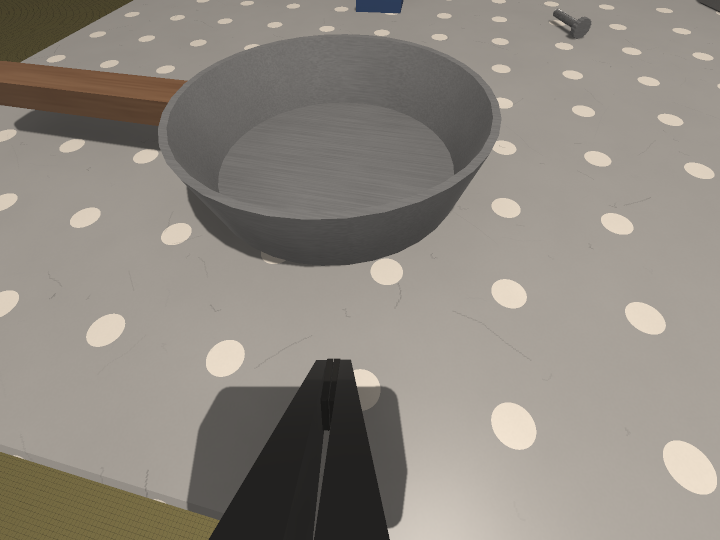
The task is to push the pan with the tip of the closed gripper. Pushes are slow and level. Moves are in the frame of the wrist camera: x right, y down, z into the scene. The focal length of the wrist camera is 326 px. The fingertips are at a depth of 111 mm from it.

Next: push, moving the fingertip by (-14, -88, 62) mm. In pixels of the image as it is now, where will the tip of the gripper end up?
(317, 170)

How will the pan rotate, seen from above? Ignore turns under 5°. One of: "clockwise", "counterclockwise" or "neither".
neither
